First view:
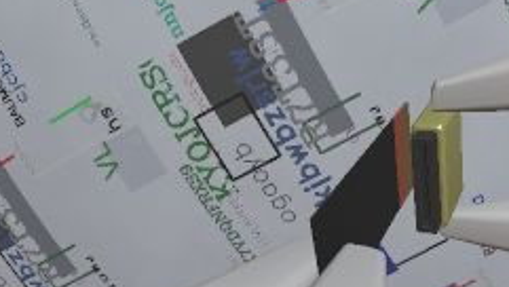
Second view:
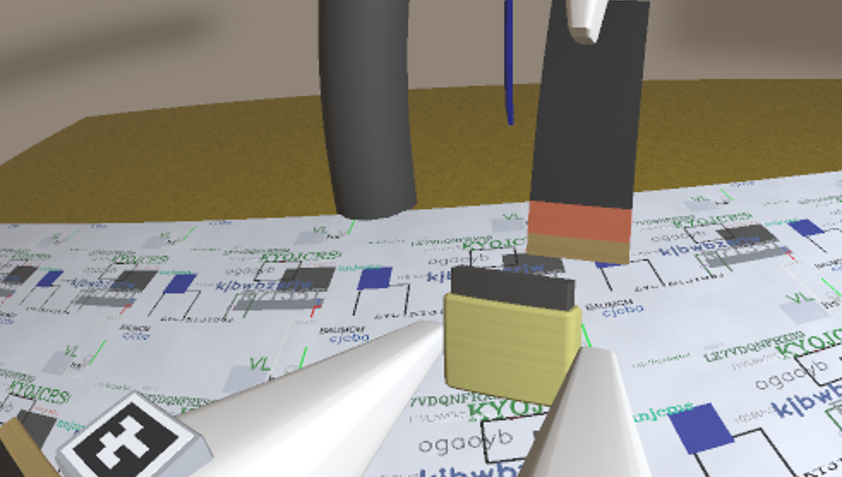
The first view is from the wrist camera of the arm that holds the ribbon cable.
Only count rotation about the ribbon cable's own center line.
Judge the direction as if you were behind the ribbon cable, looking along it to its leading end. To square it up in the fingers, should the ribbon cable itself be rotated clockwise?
Yes
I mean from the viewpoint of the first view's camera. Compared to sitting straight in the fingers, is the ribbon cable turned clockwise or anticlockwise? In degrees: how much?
Anticlockwise, 3°
